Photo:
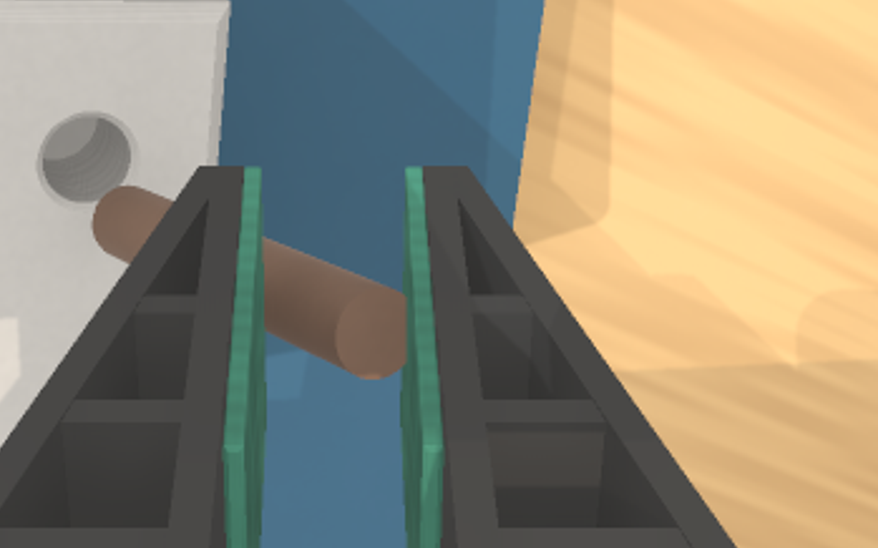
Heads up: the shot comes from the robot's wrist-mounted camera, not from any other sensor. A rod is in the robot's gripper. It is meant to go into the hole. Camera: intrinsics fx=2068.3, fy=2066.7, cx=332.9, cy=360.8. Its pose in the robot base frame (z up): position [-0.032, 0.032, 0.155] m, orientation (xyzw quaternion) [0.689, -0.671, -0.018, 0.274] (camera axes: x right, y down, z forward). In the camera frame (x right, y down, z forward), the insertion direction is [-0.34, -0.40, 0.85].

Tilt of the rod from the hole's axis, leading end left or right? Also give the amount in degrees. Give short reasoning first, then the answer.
Leading end at (126, 222)
30 mm back along its center line: (325, 310)
If it were straight, that would be at (264, 405)
The difference has a component of 66.3 px right
At about 17.0 px/mm, that's 66.3 / 17.0 = 3.9 mm
Its back end leans asin(3.9 / 30) = 7° that way, so its leading end points left
So: 7° left
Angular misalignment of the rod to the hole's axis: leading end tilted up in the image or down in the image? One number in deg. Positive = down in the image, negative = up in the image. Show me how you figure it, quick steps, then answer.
Leading end at (126, 222)
30 mm back along its center line: (325, 310)
If it were straight, that would be at (264, 405)
The difference has a component of 80.0 px up in the image
At about 16.07 px/mm, that's 80.0 / 16.07 = 5.0 mm
Its back end leans asin(5.0 / 30) = 10° that way, so its leading end points down in the image
So: 10
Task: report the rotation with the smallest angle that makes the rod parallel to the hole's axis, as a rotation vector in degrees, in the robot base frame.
[-6, -10, 0]
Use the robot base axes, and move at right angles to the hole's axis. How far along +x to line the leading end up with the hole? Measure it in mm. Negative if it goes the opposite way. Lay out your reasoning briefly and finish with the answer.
Move right ≈ -2.1 mm, along [0.11, -0.99, 0.00]
Move down in the image ≈ -4.1 mm, along [-0.99, -0.11, 0.00]
x: -2.1 × 0.11 + -4.1 × -0.99 = 3.8 mm
So: 3.8
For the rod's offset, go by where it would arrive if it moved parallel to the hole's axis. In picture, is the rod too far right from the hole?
Yes
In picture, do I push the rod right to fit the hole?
No
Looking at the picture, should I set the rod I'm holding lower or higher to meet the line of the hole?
higher
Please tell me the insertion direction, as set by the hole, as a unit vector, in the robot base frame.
[0.00, 0.00, -1.00]
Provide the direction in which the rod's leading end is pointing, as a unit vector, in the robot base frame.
[-0.18, 0.11, -0.98]
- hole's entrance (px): (88, 162)
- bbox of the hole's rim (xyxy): [44, 119, 132, 204]
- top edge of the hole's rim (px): (86, 119)
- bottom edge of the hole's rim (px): (90, 204)
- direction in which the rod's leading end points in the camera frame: [-0.46, -0.22, 0.86]
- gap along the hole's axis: 1.6 mm
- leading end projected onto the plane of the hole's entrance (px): (121, 214)
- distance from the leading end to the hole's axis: 4.6 mm
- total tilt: 12°
